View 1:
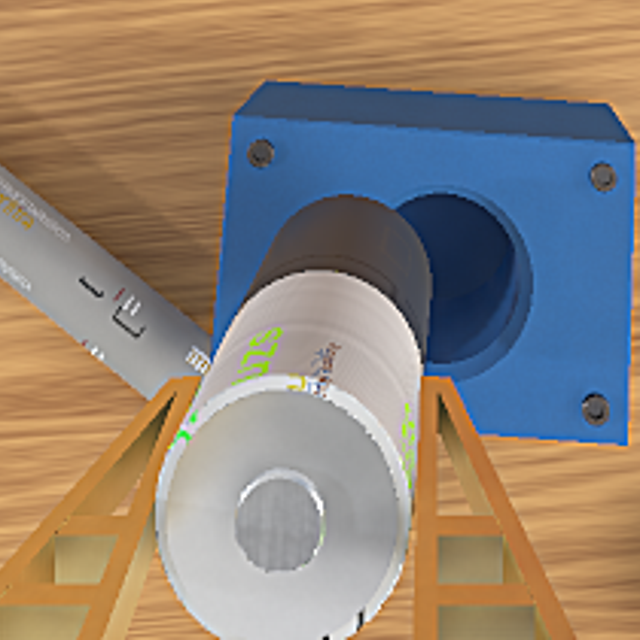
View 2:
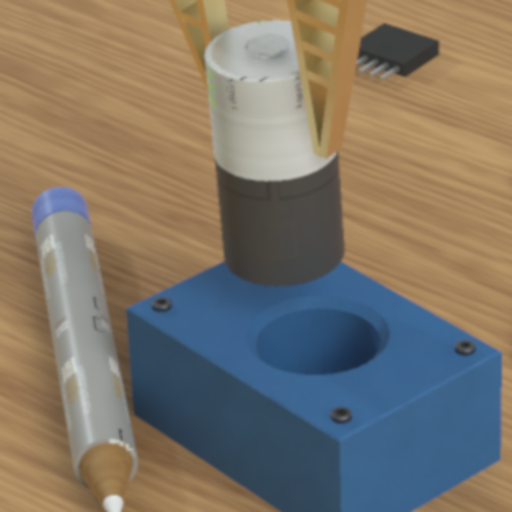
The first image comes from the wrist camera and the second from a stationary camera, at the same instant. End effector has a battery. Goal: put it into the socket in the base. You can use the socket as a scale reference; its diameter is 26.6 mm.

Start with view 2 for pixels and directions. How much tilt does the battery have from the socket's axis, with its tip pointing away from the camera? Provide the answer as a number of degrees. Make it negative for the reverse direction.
+1
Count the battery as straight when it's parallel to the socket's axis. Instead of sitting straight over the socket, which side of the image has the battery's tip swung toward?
Right
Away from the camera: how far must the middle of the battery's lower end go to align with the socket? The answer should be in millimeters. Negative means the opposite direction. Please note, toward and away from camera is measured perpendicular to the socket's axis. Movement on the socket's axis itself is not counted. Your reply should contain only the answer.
-13
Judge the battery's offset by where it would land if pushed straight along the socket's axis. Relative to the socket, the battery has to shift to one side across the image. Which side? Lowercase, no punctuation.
right
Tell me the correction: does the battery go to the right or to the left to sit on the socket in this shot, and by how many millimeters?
To the right, 7 millimeters
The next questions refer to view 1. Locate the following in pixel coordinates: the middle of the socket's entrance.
(440, 282)
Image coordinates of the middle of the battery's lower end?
(346, 282)
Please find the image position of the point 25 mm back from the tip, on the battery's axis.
(320, 374)
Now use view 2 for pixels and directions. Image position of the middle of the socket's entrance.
(318, 334)
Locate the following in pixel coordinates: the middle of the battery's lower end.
(284, 254)
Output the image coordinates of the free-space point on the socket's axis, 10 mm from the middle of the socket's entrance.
(316, 294)
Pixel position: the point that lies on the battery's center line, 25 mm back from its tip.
(276, 154)
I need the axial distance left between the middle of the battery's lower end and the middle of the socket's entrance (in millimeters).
12
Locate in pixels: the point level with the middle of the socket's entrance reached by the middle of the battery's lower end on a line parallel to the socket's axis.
(286, 301)
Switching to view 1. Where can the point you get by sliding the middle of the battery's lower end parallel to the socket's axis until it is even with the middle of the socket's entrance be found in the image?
(354, 251)
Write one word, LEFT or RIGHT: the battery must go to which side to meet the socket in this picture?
RIGHT
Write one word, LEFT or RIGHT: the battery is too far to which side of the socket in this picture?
LEFT
